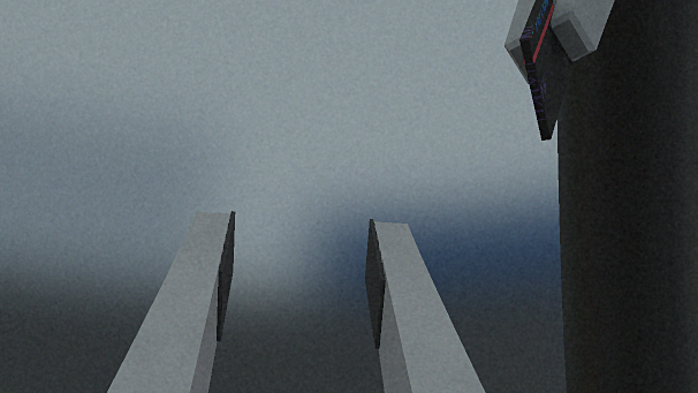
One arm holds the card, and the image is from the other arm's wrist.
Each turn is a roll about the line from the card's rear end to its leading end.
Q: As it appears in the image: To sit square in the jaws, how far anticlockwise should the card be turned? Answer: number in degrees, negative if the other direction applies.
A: 19

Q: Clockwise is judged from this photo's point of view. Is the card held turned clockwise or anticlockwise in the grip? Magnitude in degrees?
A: Clockwise, 19 degrees

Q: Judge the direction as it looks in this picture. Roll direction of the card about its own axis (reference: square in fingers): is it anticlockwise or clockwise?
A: Clockwise
